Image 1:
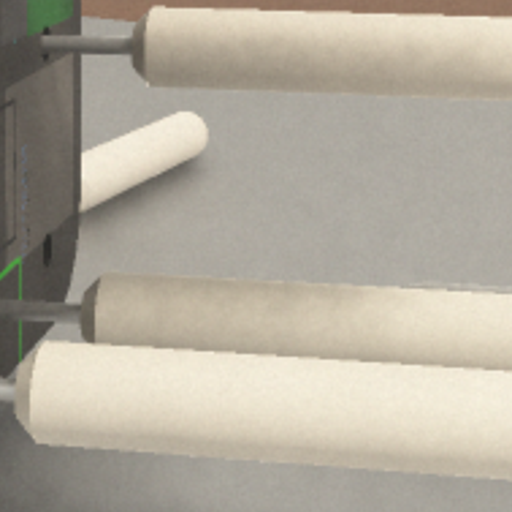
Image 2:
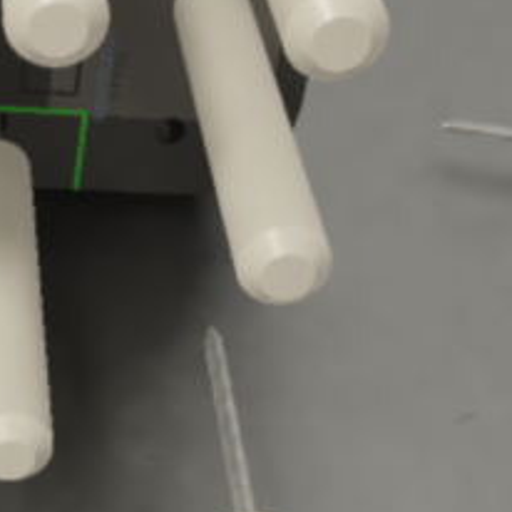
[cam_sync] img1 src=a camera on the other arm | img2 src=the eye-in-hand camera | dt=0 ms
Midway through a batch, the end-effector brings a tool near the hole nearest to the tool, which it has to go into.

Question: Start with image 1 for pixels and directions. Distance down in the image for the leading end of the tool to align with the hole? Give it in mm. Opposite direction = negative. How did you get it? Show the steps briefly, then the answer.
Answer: Tip at [400, 288], hole at [47, 250]
Gap along the axis ≈ 43.0 mm
Pushed straight in, it lands at [48, 268]
Its miss has a component of 17.4 px down in the image
Scale that way ≈ 8.2 px/mm
Offset = 17.4 / 8.2 = 2.1 mm
Final answer: -2.1

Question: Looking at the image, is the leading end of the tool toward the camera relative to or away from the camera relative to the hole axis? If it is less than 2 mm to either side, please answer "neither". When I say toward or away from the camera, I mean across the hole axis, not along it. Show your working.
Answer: Image 1: tip at [400, 288], hole at [47, 250]
Image 2: tip at [210, 325], hole at [170, 131]
Let g be the gap along the axis, d the offset away from image 1's camera, and s the offset downward in image 1
s ≈ 2.1 mm
In image 1 it looks 41.9 mm out along the axis: 0.97 g + 0.25 d = 41.9
In image 2 it looks -0.3 mm across the axis (right is positive): 0.83 d - 0.56 s = -0.3
Solving: g = 42.9 mm, d = 1.1 mm
Final answer: neither
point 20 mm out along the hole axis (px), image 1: [208, 259]
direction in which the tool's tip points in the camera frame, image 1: [-0.98, -0.06, 0.19]
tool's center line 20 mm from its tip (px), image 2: [230, 432]
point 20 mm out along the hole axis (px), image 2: [187, 207]
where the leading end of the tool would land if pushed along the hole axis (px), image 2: [171, 145]
